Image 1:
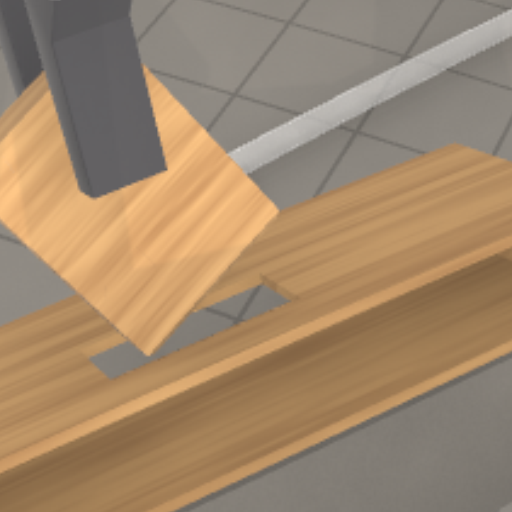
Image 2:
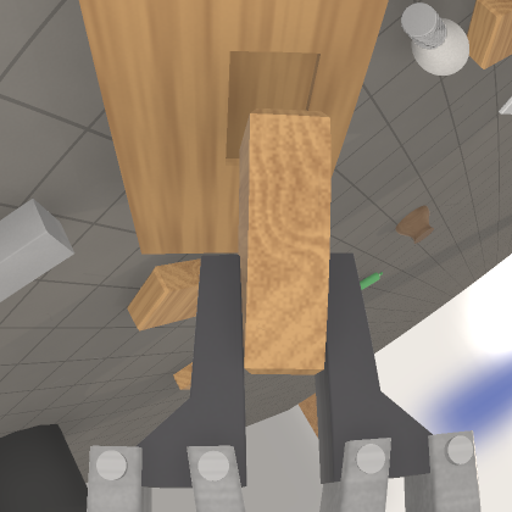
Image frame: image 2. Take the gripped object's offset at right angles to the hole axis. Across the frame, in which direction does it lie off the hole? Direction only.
right
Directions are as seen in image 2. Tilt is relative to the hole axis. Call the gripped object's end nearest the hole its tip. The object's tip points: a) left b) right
b
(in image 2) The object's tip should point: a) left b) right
a
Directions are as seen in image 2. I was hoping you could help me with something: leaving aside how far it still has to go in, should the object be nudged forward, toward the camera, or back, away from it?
back
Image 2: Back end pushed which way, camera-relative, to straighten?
Toward the camera.
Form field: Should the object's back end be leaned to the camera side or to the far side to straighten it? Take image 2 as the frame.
The back end should be leaned 27° to the camera side.
